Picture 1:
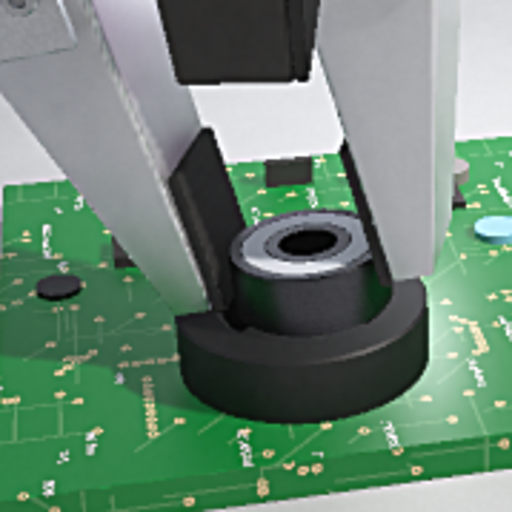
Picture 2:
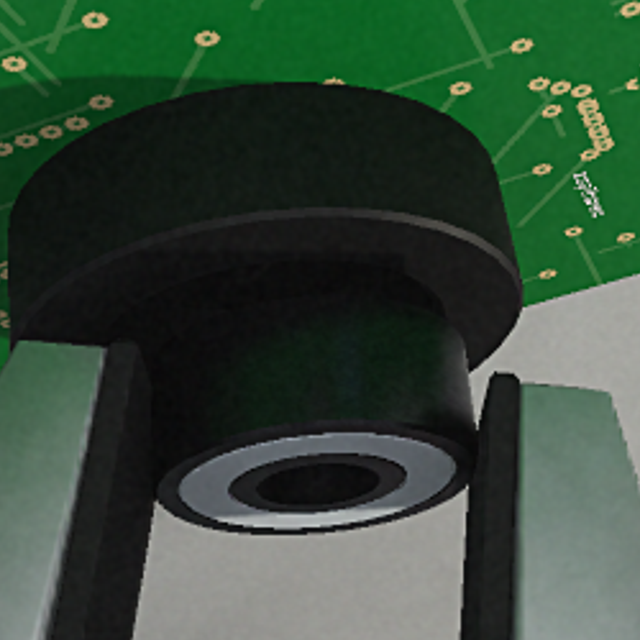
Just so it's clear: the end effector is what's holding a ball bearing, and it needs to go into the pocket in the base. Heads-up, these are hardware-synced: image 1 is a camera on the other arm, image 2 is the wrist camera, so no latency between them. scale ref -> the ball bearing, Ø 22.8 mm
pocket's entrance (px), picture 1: x=301, y=298
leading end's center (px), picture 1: x=314, y=297
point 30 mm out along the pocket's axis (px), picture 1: x=289, y=109
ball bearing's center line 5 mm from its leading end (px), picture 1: x=311, y=266
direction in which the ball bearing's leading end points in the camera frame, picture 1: [0.06, 0.90, 0.44]
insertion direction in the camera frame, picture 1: [0.01, 0.90, 0.44]
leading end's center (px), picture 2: x=309, y=366
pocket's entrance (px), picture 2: x=273, y=345
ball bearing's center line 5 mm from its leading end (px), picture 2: x=314, y=431
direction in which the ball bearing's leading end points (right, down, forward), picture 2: [-0.10, -0.85, 0.52]
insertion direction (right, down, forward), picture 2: [-0.15, -0.84, 0.52]
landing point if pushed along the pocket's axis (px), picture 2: x=307, y=350
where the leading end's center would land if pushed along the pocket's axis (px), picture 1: x=315, y=304
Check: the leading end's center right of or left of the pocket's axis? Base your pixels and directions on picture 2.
right
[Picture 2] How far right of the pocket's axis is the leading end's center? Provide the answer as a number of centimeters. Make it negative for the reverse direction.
+0.23
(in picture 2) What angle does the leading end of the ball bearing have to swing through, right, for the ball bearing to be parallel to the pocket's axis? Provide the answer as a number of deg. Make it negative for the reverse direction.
-3
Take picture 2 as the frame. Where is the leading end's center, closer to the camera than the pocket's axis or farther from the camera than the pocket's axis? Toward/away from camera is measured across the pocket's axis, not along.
farther
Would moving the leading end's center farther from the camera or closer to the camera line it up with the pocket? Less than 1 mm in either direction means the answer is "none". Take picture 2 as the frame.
closer
